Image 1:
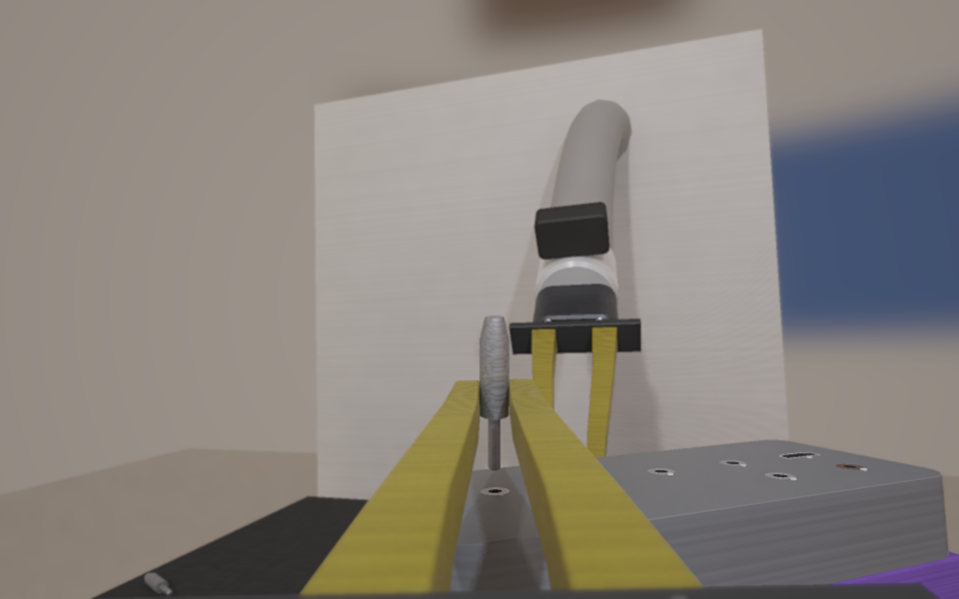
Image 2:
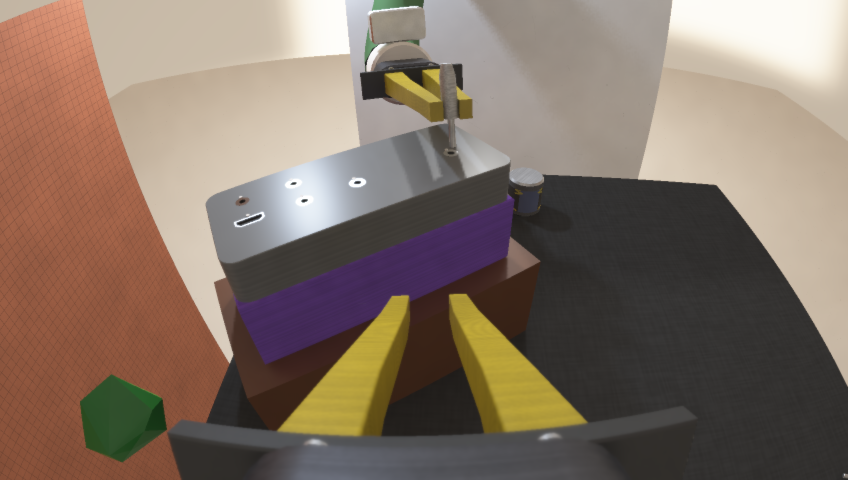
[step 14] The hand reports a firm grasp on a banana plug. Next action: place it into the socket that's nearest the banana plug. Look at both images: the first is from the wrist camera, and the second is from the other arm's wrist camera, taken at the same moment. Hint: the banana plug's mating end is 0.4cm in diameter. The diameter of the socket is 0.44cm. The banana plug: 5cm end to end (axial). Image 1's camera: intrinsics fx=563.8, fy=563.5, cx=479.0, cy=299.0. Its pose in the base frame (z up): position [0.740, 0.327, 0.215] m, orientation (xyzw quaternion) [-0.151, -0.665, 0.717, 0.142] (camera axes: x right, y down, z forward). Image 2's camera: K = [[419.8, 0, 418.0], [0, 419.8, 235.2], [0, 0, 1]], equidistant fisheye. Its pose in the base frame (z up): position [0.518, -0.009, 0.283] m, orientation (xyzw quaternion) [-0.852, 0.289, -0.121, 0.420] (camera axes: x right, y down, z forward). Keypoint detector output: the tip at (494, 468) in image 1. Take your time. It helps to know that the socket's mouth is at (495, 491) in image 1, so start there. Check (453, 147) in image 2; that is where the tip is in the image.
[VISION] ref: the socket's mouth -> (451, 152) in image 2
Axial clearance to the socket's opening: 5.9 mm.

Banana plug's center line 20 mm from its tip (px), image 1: (494, 408)
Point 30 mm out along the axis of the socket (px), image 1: (492, 394)
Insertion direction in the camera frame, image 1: [0.03, 1.00, -0.07]
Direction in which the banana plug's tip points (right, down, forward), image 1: [0.00, 0.99, 0.12]
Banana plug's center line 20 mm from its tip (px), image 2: (450, 114)
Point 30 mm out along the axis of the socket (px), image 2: (451, 106)
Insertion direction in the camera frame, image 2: [0.04, 0.78, 0.62]
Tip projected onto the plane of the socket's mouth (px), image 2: (453, 156)
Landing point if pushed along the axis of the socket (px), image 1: (494, 487)

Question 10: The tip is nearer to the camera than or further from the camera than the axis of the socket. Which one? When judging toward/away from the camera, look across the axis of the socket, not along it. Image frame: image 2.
Nearer

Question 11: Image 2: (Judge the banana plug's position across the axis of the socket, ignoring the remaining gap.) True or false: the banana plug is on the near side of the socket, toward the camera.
True

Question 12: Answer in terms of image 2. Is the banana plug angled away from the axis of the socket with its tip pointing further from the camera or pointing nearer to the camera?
Nearer

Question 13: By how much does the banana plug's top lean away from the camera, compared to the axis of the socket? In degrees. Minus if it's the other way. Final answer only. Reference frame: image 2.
+10

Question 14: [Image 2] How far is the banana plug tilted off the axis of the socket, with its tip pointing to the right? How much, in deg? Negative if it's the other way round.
+4

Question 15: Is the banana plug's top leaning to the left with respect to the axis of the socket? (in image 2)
Yes

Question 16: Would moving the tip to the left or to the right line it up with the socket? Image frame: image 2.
Left

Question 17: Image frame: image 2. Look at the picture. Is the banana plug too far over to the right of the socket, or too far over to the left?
right
